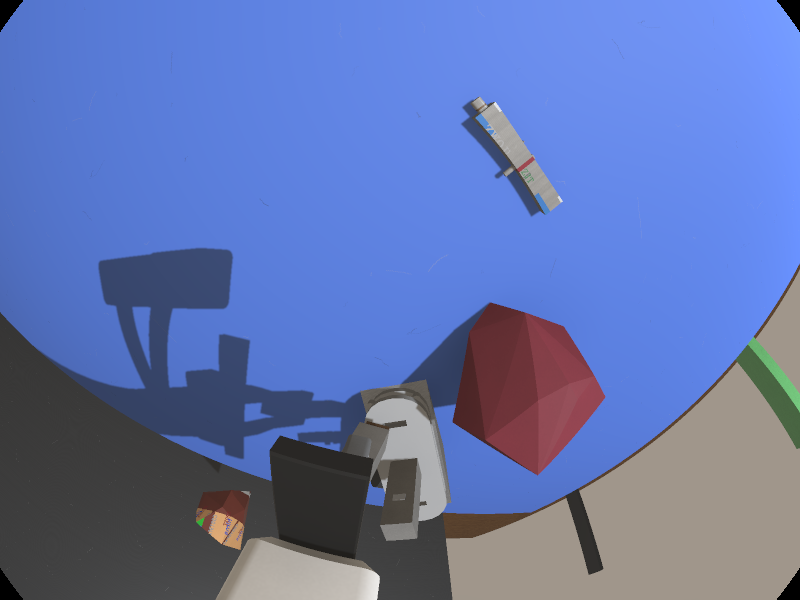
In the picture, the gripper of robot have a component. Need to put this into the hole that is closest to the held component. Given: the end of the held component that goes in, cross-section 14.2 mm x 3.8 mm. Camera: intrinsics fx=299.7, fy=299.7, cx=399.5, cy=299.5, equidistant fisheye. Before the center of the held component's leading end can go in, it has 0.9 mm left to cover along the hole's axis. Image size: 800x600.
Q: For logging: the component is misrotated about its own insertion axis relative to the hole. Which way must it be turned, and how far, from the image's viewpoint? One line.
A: counterclockwise 23 degrees
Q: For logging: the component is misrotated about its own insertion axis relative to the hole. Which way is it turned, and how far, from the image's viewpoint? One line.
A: clockwise 23 degrees
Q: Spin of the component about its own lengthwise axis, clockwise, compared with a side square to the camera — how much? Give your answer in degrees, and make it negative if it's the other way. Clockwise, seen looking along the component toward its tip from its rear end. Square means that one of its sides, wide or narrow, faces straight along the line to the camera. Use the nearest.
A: -15
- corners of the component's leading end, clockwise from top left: (367, 421), (389, 426), (388, 431), (366, 425)
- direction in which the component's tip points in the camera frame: [0.19, -0.10, 0.98]
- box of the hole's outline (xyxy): [382, 420, 407, 429]
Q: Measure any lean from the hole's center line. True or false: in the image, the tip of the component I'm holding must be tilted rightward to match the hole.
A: False
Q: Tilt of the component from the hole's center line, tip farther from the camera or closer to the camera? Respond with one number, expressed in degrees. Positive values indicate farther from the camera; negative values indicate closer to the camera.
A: -3
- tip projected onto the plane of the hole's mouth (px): (378, 425)
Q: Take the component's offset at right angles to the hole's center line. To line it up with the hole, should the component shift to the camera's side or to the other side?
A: the camera's side
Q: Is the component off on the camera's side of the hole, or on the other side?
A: the other side
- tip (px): (378, 426)
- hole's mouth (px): (394, 424)
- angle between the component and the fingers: 9°
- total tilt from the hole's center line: 6°
